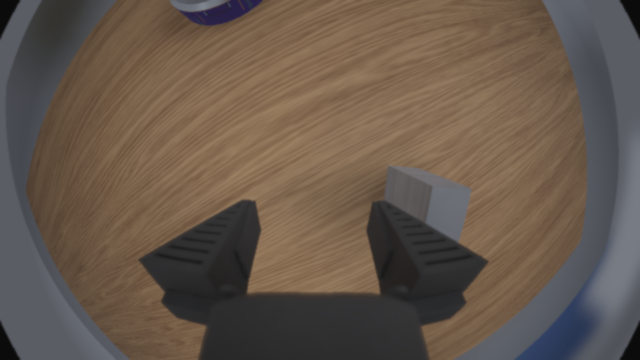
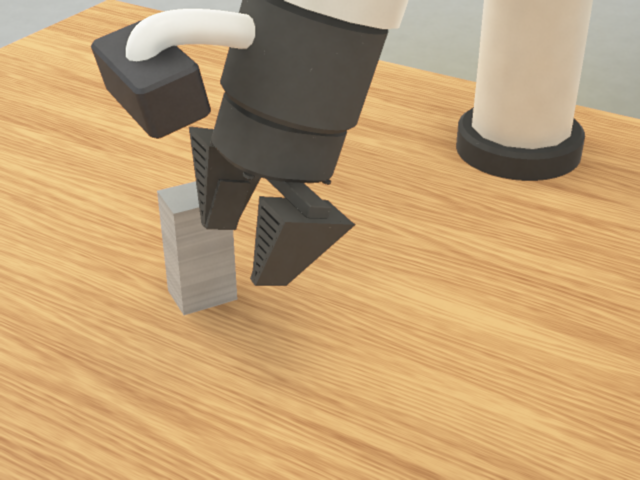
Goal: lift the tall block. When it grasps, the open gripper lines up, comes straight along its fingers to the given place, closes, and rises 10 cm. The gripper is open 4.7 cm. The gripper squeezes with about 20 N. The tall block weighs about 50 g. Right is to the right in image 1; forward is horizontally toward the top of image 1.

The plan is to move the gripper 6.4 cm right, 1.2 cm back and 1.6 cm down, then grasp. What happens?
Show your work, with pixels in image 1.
Open fingertips: (391, 224) and (460, 219)
Their height above the table: 5.5 cm
Way in: clear.
The fingers overlap it by 1.5 cm from their tips.
Width at the pads: 2.6 cm
Once gripped, the pads press on it head-on.
Weight: about 50 g
Center of mass: (419, 199)
The pads can hold that.
Answer: It's held firmly, and lifts cleanly.

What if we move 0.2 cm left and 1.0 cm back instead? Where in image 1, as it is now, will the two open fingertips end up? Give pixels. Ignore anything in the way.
(256, 235) and (362, 236)

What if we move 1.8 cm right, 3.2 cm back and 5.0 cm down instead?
(305, 232) and (373, 231)

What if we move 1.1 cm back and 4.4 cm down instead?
(277, 206) and (351, 207)

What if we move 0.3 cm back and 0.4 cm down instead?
(261, 218) and (366, 218)
